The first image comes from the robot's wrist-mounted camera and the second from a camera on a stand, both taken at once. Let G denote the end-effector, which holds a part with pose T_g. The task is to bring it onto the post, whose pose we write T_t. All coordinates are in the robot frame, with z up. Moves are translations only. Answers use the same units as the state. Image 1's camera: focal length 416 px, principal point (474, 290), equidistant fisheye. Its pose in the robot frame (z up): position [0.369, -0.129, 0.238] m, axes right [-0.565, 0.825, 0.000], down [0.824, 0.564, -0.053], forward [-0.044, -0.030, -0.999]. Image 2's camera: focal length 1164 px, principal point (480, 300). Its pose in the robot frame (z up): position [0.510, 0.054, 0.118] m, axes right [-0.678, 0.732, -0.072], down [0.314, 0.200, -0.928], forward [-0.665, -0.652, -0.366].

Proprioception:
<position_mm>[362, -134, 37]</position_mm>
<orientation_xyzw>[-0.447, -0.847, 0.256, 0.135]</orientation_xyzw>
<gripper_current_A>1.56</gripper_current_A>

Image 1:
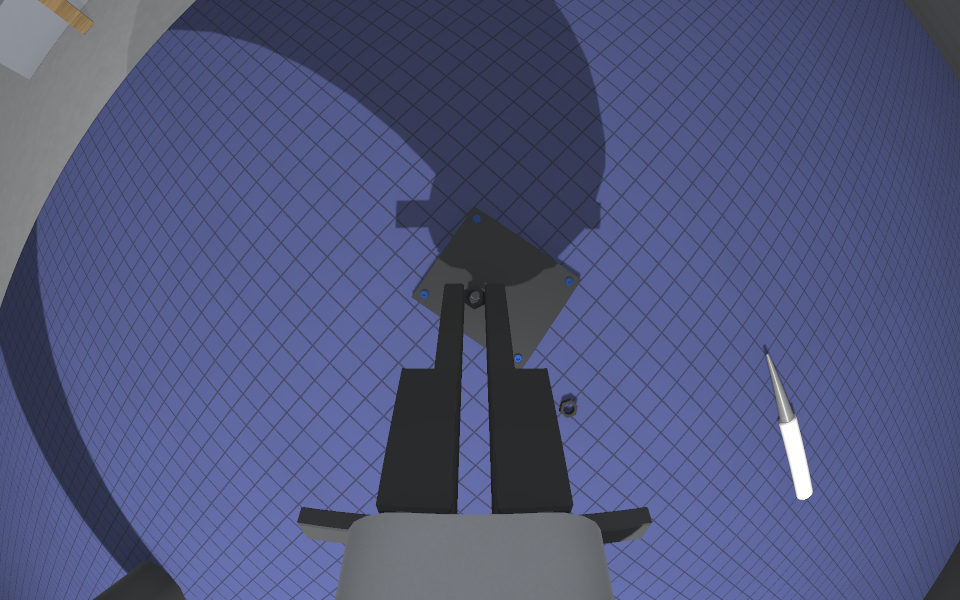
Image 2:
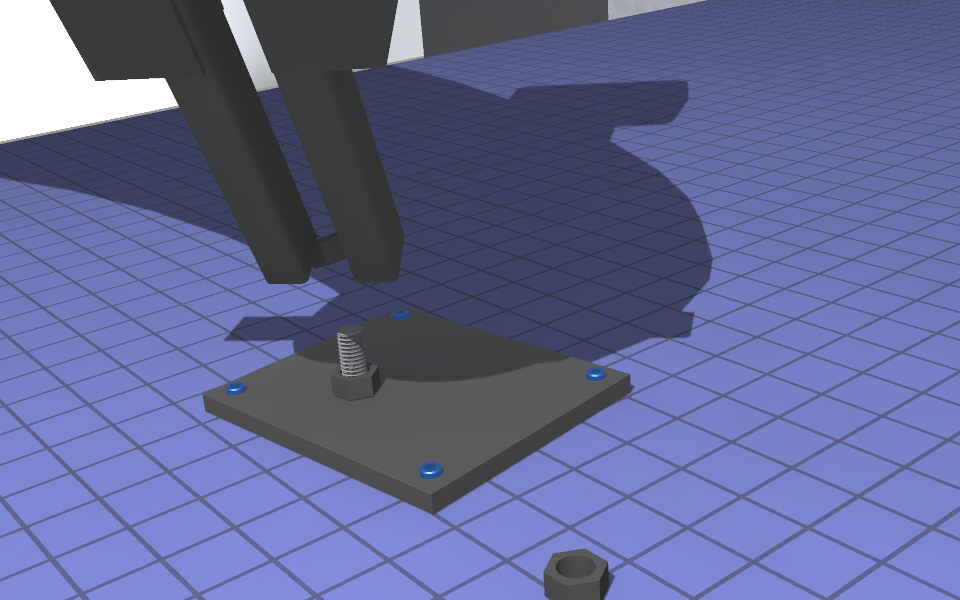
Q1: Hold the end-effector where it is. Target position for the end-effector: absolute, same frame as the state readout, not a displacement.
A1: [362, -134, 37]
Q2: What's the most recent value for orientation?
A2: [-0.447, -0.847, 0.256, 0.135]
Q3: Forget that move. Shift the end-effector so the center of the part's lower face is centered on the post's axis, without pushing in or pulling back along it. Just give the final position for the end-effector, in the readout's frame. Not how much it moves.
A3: [360, -136, 37]
